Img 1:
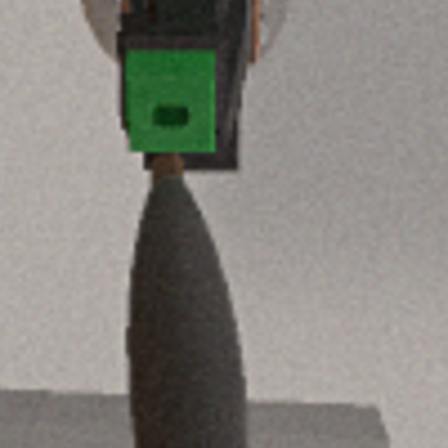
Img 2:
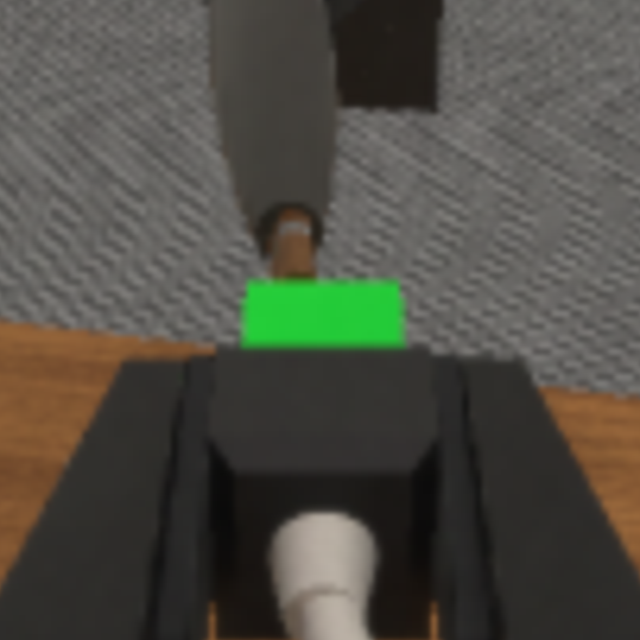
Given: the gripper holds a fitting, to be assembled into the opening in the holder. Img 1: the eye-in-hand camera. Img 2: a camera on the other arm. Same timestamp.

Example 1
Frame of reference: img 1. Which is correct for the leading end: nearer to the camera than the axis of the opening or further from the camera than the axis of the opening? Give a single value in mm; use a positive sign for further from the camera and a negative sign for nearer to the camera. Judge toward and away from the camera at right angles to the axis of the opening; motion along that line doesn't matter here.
2.1
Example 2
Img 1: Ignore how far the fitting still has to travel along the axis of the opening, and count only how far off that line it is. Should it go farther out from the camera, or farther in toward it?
Farther in toward the camera, 2.1 mm.
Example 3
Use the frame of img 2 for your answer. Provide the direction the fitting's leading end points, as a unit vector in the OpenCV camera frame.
[0.06, 0.59, -0.80]
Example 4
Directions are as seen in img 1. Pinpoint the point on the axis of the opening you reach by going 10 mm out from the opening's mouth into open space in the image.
(169, 146)
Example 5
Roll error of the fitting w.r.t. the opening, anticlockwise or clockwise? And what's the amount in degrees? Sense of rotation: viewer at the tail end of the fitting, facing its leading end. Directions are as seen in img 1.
Hard to tell from this view: probably between 9 degrees anticlockwise and 37 degrees anticlockwise. I'd look again from closer, or from another side.
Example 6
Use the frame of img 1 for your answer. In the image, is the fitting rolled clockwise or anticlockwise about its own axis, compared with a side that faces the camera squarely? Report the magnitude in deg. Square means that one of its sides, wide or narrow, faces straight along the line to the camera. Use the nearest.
Can't tell exactly from this view: somewhere between 1 degree anticlockwise and 36 degrees anticlockwise. A closer look or another angle would help.
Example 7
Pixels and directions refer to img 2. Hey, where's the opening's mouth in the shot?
(323, 359)
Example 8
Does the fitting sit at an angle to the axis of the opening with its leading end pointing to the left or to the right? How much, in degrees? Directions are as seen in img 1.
4 degrees left
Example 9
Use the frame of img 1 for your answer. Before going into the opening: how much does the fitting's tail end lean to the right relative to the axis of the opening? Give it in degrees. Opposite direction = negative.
4
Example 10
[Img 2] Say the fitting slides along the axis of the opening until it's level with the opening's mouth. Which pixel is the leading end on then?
(293, 365)
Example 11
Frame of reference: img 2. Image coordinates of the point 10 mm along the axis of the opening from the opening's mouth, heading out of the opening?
(323, 293)
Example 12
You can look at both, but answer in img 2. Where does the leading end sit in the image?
(294, 295)
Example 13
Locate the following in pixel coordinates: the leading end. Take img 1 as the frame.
(165, 163)
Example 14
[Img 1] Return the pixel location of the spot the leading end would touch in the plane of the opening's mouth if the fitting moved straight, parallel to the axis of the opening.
(167, 131)
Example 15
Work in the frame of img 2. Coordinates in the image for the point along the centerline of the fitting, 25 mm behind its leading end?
(279, 144)
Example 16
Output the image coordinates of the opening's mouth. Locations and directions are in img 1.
(170, 116)
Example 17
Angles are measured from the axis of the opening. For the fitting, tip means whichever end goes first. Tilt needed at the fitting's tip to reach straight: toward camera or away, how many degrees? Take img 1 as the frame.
Away, 3°
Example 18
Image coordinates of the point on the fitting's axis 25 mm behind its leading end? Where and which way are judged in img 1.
(175, 265)
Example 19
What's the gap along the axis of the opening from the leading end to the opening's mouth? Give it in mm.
10.7 mm
